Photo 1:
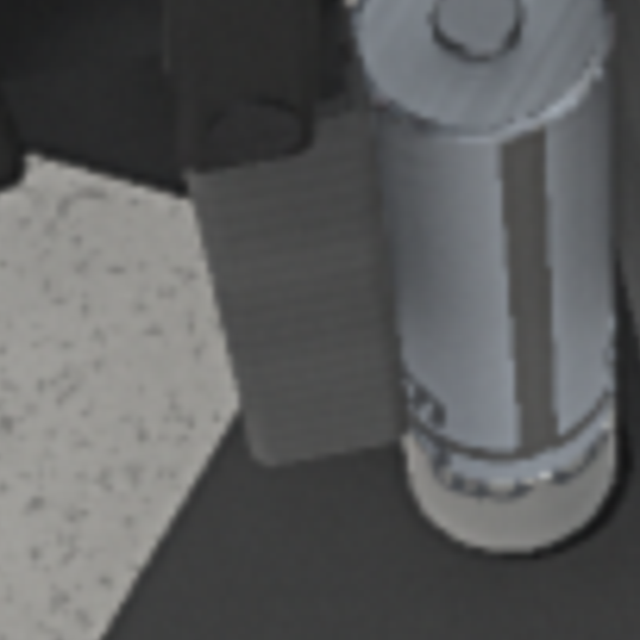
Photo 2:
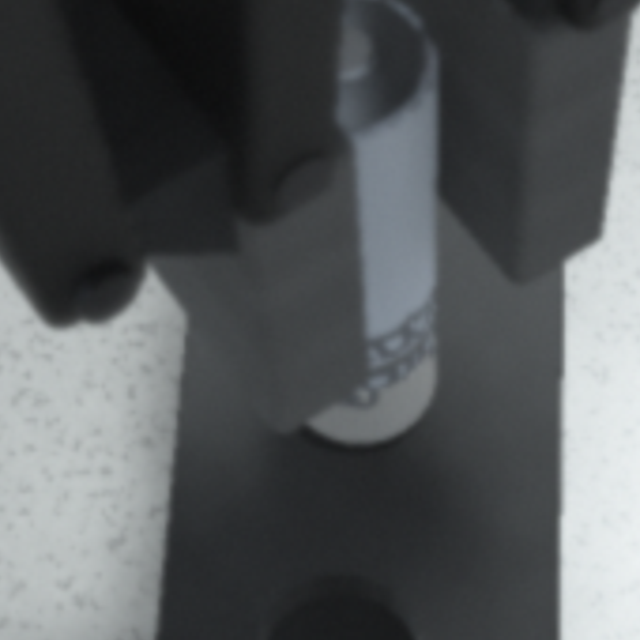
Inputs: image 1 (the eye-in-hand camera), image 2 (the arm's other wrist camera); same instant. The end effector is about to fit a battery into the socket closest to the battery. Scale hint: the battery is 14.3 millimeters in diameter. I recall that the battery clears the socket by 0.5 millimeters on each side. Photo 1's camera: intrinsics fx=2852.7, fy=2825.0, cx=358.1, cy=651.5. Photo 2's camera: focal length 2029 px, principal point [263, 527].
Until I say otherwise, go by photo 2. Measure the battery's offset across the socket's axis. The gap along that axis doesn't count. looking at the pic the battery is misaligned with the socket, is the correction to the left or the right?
to the left

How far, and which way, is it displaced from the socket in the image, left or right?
0.7 mm right

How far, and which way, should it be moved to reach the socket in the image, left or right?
0.7 mm left
